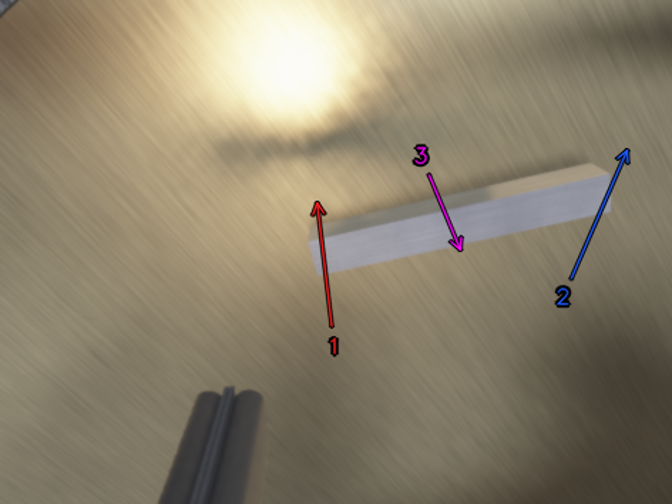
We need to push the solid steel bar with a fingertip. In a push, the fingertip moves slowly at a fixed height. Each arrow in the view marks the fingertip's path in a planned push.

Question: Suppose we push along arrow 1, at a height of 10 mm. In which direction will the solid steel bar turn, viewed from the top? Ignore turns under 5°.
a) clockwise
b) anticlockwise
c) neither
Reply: a
